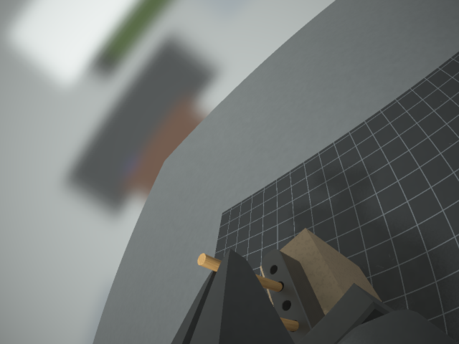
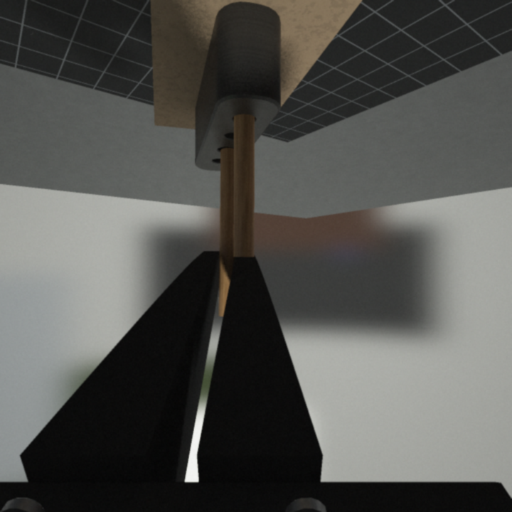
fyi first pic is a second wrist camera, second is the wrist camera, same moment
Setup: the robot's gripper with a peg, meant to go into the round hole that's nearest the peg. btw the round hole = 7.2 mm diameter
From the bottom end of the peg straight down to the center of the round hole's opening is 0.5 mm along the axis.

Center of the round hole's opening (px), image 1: (279, 286)
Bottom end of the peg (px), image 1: (278, 287)
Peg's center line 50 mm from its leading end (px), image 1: (224, 268)
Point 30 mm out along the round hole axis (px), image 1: (248, 273)
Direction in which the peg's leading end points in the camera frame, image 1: [0.71, 0.52, 0.48]
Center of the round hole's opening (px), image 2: (226, 150)
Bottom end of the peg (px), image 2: (228, 151)
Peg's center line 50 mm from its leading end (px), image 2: (227, 274)
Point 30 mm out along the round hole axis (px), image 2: (226, 224)
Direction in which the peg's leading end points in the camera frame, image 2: [0.00, -0.99, 0.13]
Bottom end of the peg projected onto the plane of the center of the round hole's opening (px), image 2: (228, 150)
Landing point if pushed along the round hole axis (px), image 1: (278, 287)
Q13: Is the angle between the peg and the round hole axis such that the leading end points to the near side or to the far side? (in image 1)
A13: Far side
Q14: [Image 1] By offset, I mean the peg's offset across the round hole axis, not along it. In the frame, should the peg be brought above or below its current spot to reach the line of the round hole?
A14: Above
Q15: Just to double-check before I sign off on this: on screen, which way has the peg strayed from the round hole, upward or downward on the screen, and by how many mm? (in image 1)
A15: Downward, 0.8 mm
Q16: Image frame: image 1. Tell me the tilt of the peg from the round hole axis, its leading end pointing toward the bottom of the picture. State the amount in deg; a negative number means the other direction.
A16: -2
